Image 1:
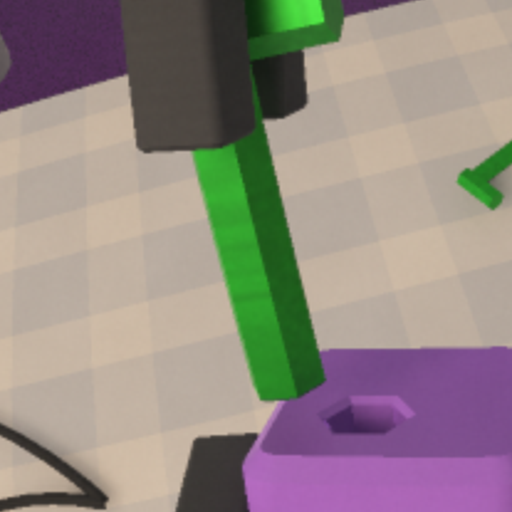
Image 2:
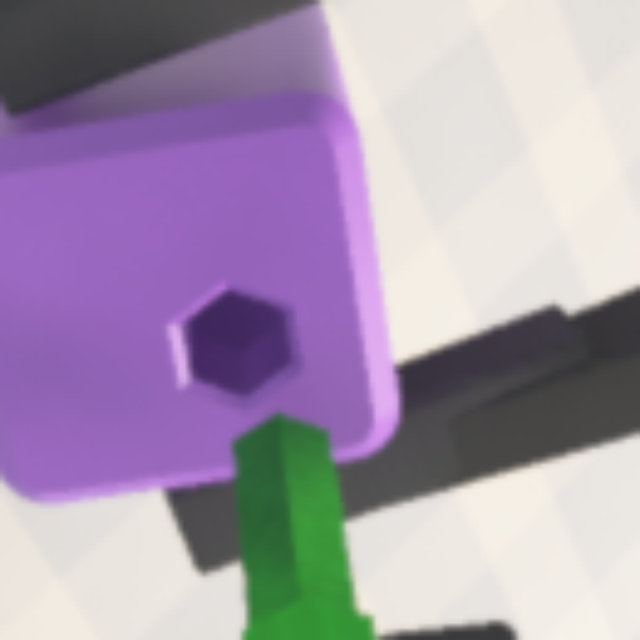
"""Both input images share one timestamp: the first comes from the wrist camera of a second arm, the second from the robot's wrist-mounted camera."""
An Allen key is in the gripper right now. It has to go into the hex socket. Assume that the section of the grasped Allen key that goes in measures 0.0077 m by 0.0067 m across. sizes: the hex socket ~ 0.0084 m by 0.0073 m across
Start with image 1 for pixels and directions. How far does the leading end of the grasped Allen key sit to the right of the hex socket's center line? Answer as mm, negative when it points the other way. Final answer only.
-7.1
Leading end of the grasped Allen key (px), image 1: (290, 387)
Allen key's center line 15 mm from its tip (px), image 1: (252, 241)
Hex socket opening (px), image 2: (236, 347)
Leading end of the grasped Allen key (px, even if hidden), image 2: (282, 454)
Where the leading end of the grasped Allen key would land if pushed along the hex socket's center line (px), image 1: (294, 422)
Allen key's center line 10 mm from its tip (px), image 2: (292, 541)
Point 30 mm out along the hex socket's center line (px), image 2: (246, 564)
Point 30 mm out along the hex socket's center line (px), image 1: (339, 111)
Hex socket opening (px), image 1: (365, 413)
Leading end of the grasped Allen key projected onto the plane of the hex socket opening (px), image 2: (279, 430)

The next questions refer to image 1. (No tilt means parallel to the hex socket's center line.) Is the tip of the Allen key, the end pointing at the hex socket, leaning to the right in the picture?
Yes

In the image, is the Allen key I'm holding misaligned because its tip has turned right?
Yes
